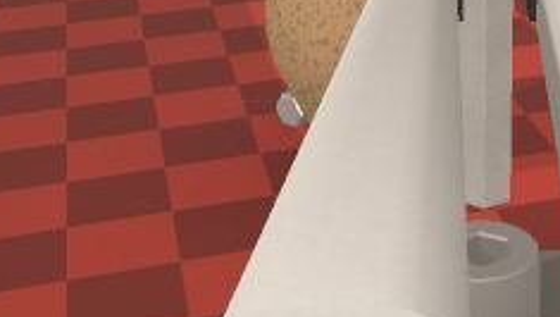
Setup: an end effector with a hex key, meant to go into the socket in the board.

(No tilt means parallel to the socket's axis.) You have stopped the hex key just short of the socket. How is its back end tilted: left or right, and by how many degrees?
Right, 2°
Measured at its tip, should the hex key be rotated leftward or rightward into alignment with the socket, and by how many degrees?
Rightward, 2°
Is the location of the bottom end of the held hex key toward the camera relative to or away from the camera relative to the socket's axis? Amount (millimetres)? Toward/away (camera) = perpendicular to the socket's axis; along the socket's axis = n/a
3.2 mm toward
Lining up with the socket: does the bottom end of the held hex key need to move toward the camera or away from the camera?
away
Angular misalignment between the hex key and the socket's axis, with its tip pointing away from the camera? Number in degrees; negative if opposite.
3
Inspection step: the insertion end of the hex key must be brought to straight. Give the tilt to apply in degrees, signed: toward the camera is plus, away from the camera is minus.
3°
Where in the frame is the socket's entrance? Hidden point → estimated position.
(480, 248)
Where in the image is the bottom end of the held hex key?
(483, 195)
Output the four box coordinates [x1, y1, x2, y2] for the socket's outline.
[452, 233, 508, 263]
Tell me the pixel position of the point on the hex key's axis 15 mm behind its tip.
(484, 107)
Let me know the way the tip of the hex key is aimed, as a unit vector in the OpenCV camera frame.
[0.00, 0.96, 0.29]
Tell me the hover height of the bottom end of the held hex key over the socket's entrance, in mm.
10.7
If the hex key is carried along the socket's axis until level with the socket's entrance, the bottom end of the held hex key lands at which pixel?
(485, 258)
